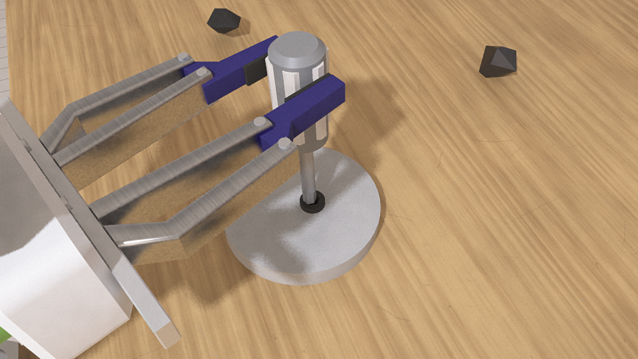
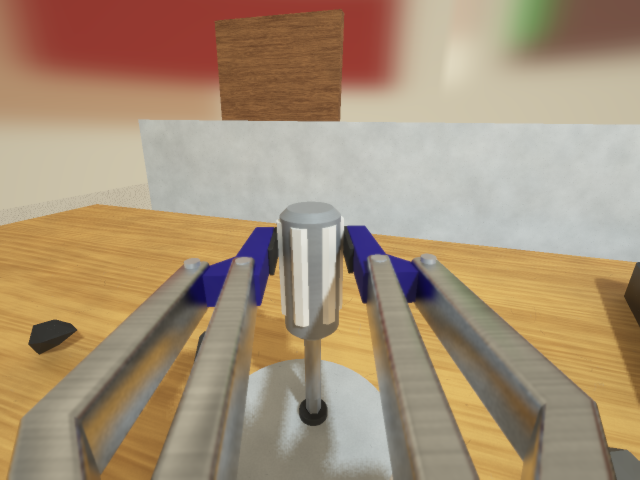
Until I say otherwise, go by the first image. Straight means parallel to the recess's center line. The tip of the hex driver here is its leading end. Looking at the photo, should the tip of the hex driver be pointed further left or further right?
It should be pointed further left.
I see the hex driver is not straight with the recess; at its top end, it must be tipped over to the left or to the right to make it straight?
It must be tipped to the right.
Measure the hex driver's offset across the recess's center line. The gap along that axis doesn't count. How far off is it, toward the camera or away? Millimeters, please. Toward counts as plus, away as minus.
+1 mm
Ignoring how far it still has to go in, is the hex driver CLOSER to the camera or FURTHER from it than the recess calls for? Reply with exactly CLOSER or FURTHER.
CLOSER
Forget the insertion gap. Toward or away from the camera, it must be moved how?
Away from the camera
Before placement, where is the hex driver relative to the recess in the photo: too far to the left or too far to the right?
It's too far to the left.
